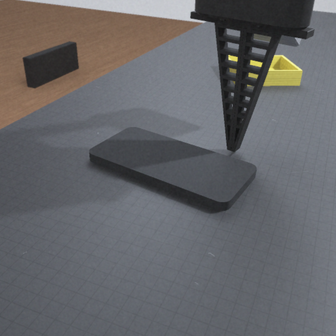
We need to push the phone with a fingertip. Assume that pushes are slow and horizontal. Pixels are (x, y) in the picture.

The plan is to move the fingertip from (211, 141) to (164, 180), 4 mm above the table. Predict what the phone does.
It slides, and turns clockwise by about 30° (seen from above).
